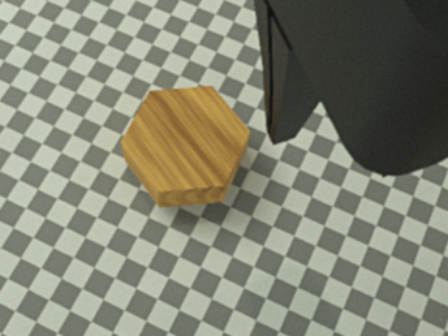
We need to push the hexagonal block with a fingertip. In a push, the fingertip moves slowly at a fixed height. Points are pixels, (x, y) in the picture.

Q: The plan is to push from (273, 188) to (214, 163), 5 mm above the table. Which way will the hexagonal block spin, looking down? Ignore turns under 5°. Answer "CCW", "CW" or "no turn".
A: no turn

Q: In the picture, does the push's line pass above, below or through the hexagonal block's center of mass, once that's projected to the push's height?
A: Through it

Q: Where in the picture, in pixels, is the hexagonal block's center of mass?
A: (185, 146)

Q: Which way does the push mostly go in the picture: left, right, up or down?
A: left
